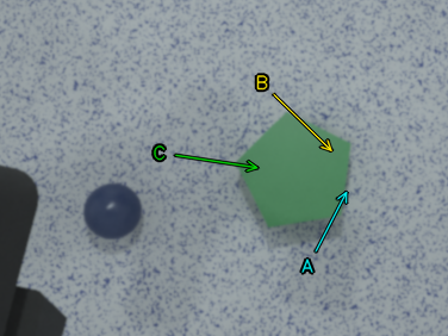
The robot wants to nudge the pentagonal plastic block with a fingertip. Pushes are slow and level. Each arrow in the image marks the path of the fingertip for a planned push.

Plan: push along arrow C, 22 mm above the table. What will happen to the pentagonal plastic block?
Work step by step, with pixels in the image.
The push goes from (175, 155) to (256, 167).
In the image, it goes mostly right.
The center of mass is at (296, 173).
The push's line passes through the center of mass.
Pushing right, through the center of mass, slides it with almost no turn.
Answer: It slides along with almost no turn.
